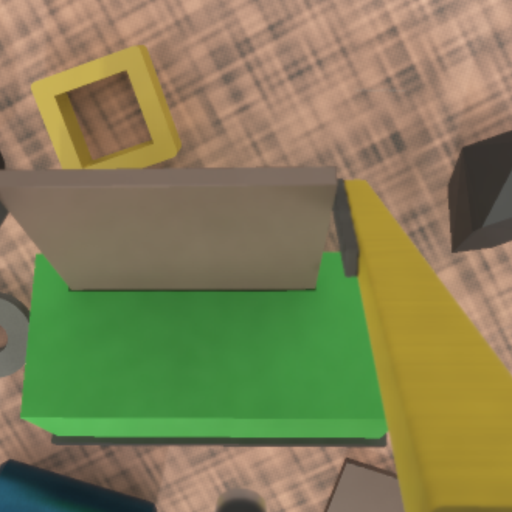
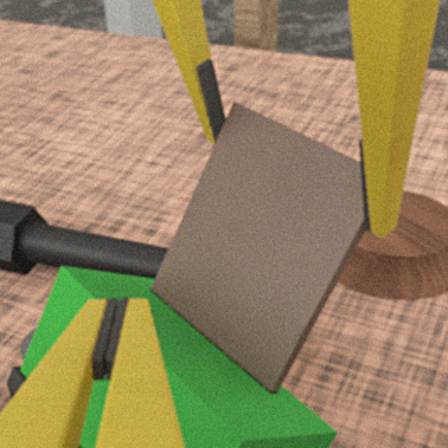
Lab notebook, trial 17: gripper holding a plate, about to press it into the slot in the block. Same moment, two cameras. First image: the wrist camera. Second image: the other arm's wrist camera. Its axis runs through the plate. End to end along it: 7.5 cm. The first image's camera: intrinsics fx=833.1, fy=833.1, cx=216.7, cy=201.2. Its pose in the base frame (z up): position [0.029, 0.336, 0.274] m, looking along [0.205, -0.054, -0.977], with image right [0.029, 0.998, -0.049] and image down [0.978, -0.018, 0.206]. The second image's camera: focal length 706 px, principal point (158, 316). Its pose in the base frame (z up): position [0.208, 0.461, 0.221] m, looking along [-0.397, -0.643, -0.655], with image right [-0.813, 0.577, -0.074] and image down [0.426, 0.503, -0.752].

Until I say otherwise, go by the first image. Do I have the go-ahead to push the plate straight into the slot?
Yes. It's lined up and straight, so push it straight in.
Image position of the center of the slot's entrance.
(191, 282)
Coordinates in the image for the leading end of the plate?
(192, 282)
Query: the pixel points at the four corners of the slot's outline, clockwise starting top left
(70, 274), (314, 273), (315, 289), (69, 290)
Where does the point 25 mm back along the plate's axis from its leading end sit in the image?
(184, 255)
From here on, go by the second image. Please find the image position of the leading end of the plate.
(208, 336)
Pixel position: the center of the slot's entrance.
(208, 336)
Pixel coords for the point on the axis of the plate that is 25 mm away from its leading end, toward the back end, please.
(239, 274)
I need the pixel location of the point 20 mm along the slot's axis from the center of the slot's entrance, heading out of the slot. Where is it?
(232, 287)
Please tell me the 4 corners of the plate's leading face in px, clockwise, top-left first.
(150, 289), (157, 290), (277, 392), (270, 392)
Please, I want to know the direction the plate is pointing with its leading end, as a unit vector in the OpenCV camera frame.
[-0.39, 0.86, 0.33]
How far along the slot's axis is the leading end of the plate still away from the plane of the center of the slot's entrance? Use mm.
0.2 mm
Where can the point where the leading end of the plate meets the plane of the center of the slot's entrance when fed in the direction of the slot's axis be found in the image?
(208, 337)
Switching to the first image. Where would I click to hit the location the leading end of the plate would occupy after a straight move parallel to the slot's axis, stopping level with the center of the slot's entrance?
(192, 282)
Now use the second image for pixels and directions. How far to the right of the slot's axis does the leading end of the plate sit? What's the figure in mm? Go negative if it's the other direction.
0.1
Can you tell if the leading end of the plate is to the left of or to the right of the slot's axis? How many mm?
0.1 mm right
